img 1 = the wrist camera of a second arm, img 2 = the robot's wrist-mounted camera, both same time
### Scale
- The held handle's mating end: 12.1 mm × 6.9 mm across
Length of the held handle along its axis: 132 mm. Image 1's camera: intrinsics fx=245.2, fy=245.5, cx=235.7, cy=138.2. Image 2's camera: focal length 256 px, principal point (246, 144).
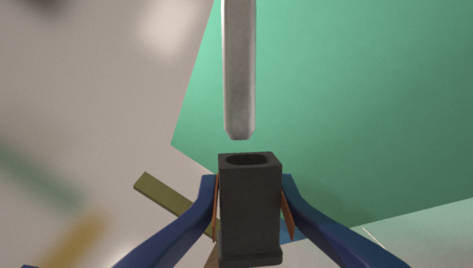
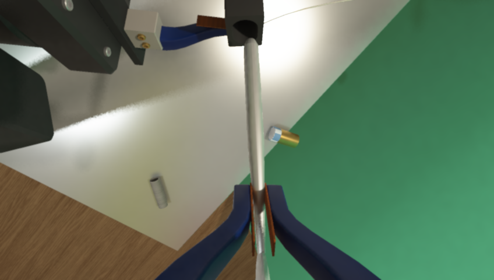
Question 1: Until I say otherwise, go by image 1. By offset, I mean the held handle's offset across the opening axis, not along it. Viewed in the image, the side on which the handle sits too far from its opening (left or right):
Left

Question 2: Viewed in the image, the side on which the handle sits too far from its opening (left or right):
Left

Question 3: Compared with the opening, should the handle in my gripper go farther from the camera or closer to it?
It should go closer to the camera.

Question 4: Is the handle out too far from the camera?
Yes

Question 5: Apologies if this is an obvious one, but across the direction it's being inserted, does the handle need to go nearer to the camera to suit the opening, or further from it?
nearer
